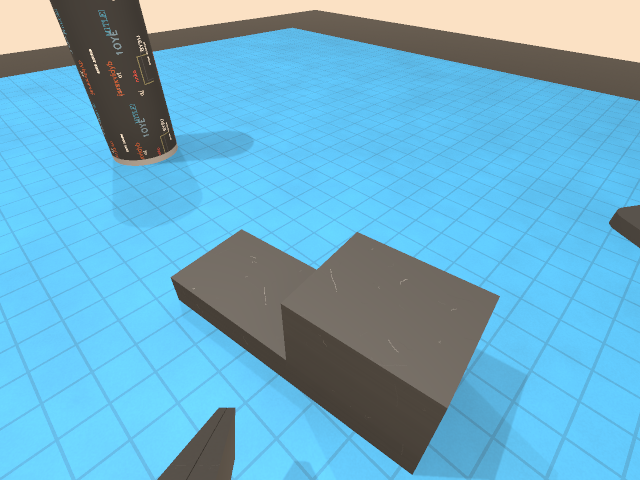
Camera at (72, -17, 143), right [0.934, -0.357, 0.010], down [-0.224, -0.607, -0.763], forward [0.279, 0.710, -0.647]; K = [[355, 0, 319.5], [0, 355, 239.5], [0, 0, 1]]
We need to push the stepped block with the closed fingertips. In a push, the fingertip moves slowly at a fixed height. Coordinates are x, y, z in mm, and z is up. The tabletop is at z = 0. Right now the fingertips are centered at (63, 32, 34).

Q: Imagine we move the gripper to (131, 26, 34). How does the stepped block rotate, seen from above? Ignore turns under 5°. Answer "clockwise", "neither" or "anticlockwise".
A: anticlockwise

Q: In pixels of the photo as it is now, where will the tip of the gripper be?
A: (438, 372)

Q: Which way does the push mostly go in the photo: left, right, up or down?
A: right

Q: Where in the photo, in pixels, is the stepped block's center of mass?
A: (339, 326)

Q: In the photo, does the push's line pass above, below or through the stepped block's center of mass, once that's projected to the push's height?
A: Below it
